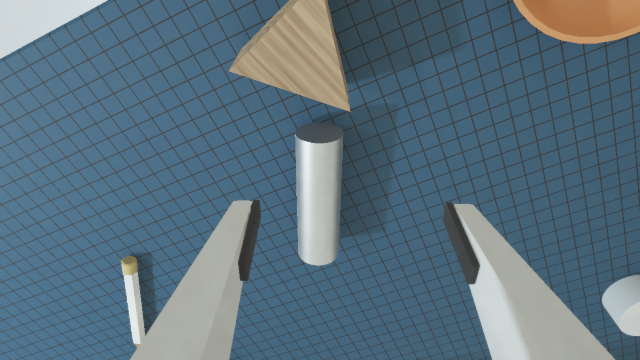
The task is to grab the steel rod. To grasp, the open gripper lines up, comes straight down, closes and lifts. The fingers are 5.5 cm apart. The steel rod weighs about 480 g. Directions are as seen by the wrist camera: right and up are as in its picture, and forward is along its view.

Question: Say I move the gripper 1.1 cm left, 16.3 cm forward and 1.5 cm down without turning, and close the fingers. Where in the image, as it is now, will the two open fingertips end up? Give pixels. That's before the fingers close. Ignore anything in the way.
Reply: [277, 214] and [358, 216]

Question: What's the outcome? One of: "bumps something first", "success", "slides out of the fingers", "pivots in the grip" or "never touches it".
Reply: success

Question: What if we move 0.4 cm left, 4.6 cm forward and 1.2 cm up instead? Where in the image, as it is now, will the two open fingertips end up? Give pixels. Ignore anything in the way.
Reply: [267, 170] and [402, 172]

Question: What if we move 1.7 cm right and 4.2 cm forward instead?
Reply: [316, 201] and [455, 203]

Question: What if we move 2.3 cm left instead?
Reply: [185, 208] and [368, 210]

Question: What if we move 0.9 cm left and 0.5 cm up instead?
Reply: [229, 191] and [412, 193]

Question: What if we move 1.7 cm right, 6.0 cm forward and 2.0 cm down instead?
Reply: [317, 243] and [442, 245]

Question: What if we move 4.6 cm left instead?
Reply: [107, 208] and [290, 210]
